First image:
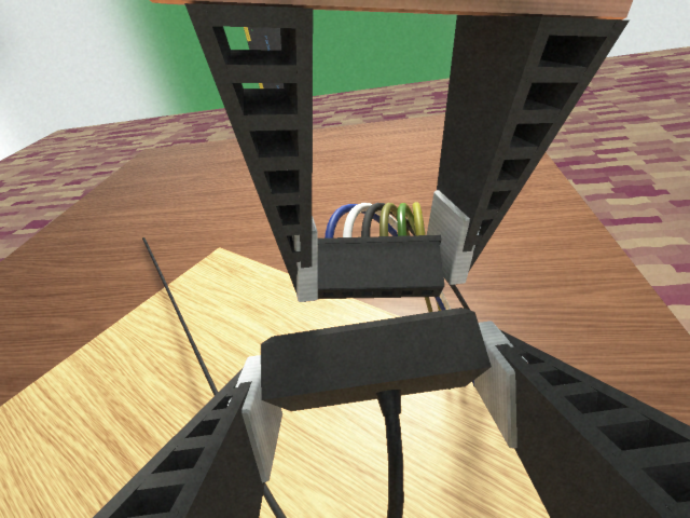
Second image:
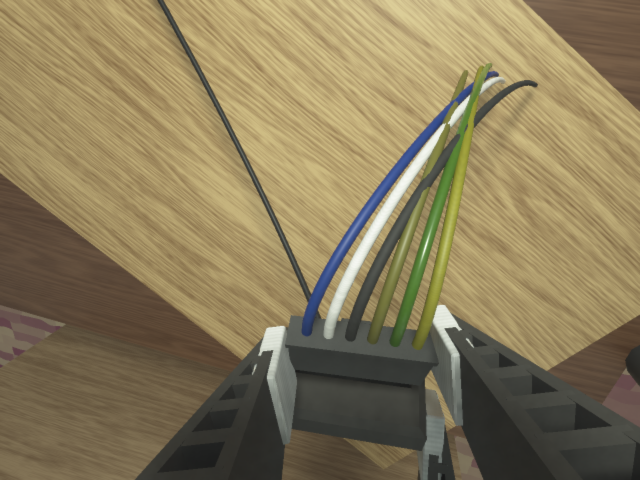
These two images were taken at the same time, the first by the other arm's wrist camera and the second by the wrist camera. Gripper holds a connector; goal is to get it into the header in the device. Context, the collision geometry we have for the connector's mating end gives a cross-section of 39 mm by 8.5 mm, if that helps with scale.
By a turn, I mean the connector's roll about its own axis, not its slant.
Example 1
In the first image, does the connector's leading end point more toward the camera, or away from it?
toward
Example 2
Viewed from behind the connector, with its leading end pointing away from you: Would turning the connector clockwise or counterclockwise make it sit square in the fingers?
counterclockwise
